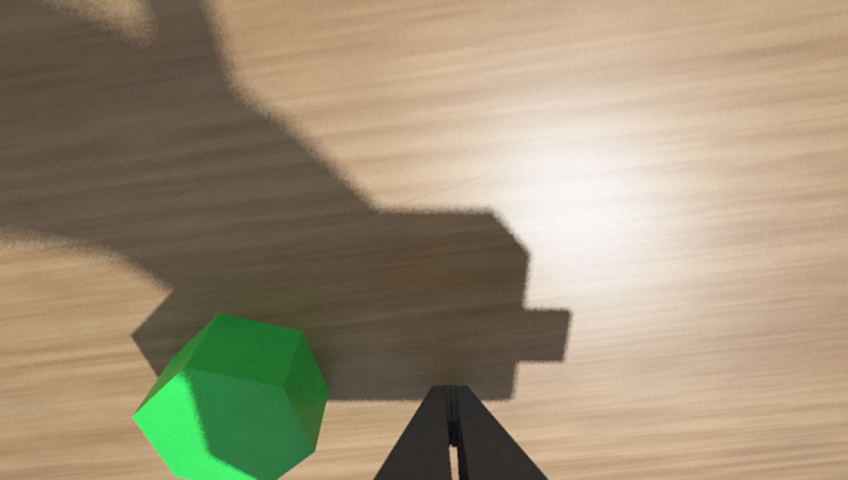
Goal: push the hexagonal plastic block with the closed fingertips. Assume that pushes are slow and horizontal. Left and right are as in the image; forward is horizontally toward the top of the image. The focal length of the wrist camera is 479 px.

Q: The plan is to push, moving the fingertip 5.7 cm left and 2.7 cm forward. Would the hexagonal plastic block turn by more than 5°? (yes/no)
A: yes
